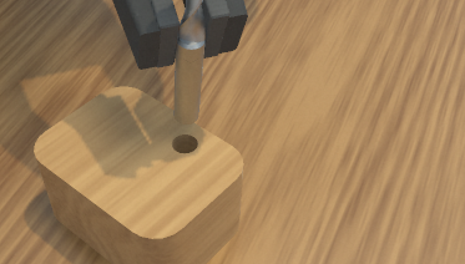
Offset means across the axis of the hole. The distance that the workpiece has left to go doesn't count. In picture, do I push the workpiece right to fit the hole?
No

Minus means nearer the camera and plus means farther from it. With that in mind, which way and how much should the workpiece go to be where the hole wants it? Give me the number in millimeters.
-4.8 mm

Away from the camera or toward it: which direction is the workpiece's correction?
Toward the camera.

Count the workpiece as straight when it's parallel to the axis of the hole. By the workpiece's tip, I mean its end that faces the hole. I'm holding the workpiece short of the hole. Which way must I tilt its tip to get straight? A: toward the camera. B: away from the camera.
A

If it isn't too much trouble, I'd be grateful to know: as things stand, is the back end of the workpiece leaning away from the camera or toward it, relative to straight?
Toward

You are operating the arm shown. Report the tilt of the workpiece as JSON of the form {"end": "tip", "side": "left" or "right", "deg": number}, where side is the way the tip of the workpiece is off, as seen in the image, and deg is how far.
{"end": "tip", "side": "left", "deg": 4}

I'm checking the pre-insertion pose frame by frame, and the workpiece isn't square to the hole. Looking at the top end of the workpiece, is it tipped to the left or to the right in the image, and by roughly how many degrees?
To the right, about 4°
